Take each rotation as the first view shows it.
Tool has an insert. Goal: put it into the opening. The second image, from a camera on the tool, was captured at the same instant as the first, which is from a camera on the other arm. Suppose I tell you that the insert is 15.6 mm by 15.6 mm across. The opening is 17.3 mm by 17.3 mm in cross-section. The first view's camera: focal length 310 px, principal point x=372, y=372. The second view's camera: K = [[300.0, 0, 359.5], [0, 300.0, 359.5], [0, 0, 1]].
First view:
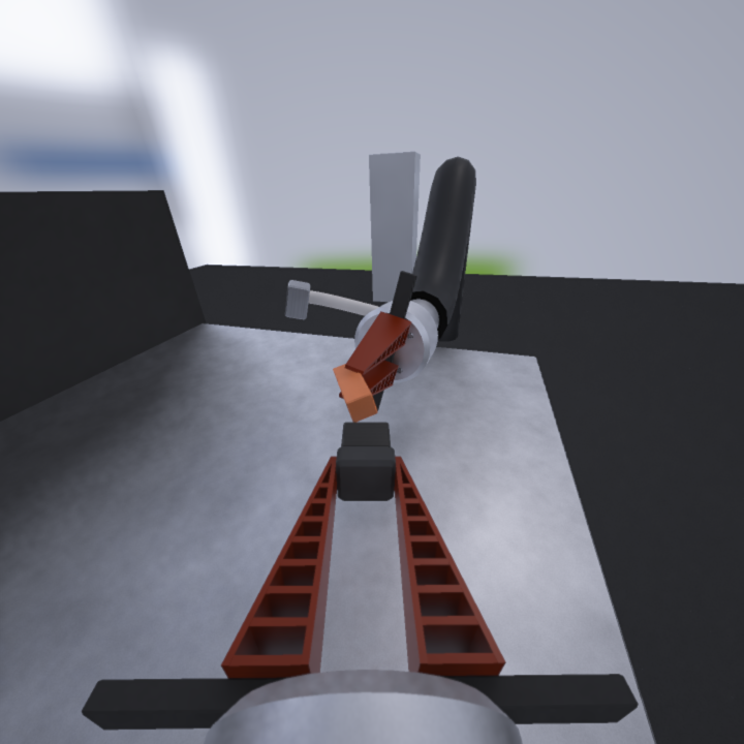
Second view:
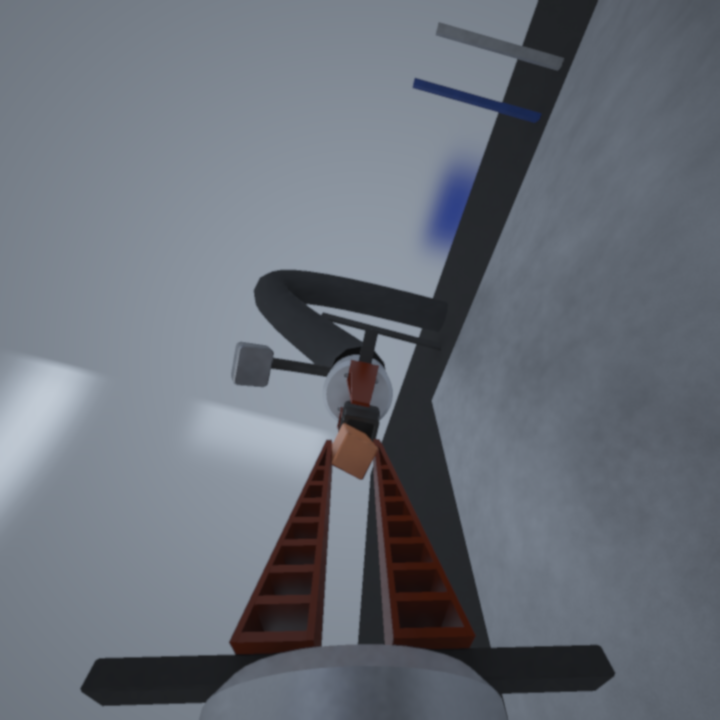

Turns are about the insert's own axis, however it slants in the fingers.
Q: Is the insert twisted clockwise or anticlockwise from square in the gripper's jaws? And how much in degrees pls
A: Anticlockwise, 28°
